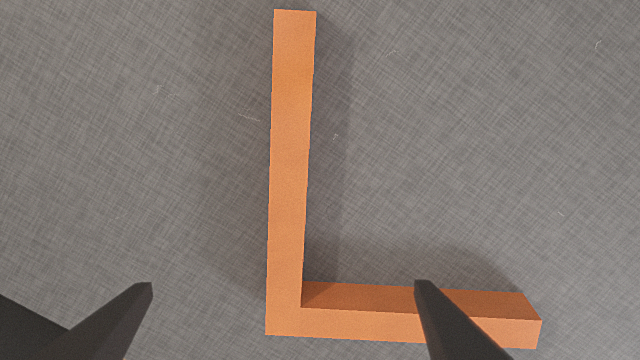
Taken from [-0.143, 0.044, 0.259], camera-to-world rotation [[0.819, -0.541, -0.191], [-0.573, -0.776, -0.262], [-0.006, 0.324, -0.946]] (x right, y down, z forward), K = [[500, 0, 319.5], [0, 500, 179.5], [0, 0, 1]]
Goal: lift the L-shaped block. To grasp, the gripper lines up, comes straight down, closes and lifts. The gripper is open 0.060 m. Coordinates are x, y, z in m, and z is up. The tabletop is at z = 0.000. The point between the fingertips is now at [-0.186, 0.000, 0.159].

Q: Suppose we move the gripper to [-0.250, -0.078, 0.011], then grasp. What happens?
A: A finger hits the L-shaped block on the way in.

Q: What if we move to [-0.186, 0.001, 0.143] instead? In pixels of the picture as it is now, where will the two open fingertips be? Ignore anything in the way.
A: [167, 252] and [398, 250]

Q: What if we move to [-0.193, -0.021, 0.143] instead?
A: [201, 326] and [420, 324]
